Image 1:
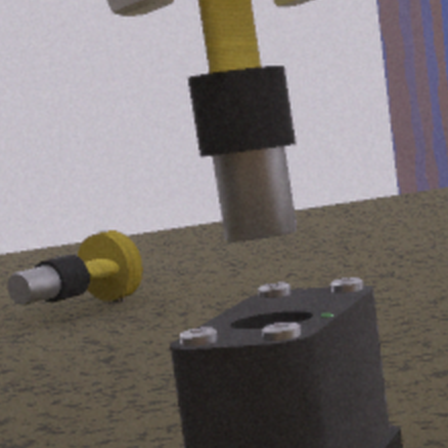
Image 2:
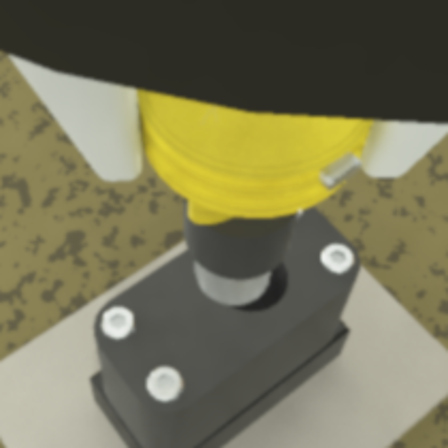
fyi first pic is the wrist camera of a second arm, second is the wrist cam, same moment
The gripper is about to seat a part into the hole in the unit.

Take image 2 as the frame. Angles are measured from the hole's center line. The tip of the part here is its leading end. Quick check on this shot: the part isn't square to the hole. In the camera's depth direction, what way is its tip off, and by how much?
Away from the camera, 4°
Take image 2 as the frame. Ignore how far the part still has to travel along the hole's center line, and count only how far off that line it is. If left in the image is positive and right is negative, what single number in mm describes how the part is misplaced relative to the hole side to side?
+3 mm
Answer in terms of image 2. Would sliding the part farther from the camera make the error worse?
No
